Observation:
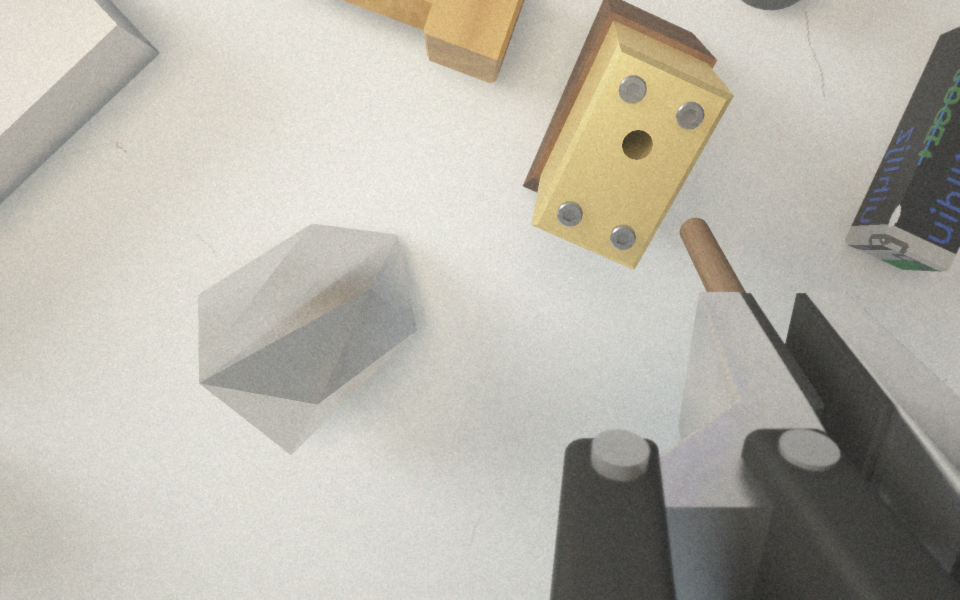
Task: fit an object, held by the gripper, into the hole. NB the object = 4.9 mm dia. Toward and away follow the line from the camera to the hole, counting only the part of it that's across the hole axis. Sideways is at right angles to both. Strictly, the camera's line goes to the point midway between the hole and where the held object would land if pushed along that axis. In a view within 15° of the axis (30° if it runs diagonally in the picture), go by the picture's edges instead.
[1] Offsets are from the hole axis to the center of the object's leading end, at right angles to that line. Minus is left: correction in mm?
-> -5.2 mm

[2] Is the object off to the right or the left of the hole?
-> It's off to the right.

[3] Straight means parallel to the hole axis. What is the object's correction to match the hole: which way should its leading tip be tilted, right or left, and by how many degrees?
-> Right, 4 degrees

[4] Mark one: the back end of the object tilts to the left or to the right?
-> right

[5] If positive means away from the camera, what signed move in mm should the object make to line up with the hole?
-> -16.6 mm

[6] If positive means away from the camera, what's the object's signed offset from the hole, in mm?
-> +16.6 mm

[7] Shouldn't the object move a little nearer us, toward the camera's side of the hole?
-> Yes

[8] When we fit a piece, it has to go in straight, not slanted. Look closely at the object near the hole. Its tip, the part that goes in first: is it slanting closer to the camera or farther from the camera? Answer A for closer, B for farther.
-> A

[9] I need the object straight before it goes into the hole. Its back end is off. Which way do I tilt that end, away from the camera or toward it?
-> Toward the camera.

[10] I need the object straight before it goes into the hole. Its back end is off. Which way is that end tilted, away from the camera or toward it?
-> Away from the camera.
